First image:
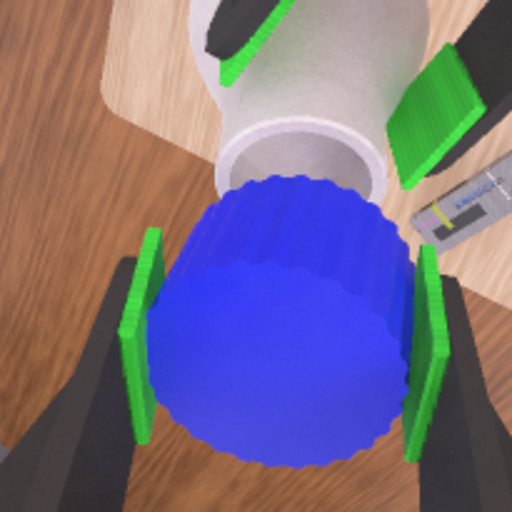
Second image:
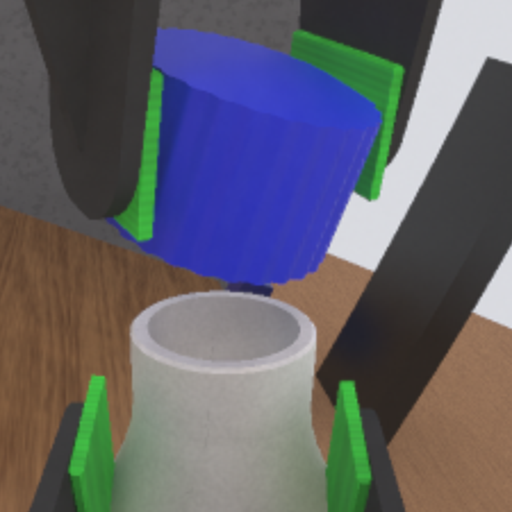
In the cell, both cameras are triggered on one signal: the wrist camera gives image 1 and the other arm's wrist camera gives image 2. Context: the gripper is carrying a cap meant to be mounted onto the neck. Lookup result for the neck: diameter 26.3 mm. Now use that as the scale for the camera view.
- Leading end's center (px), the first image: [299, 278]
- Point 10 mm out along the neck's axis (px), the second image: [225, 258]
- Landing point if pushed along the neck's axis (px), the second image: [210, 319]
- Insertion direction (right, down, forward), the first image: [0.08, -0.68, 0.73]
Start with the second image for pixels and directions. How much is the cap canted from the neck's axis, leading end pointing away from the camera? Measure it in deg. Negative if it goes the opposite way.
11
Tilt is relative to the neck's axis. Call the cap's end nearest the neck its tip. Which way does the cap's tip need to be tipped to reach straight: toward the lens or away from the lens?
Toward the lens, by 11°.
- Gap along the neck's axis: 15.7 mm
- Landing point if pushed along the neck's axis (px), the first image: [303, 197]
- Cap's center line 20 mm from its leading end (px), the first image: [271, 371]
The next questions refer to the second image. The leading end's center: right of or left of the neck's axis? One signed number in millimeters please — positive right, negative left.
-1.9
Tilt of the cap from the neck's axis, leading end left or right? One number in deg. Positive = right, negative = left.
-16
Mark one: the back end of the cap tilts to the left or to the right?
right
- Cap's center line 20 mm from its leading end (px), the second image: [257, 78]
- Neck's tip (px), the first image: [300, 185]
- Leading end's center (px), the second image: [211, 214]
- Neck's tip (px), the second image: [223, 325]
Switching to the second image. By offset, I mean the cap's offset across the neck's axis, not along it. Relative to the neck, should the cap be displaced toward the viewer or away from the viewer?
Toward the viewer
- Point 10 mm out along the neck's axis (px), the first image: [297, 235]
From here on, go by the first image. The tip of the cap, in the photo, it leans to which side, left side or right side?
right
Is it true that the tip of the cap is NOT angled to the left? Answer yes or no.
yes
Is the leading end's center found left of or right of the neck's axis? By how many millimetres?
Right, 0.6 mm
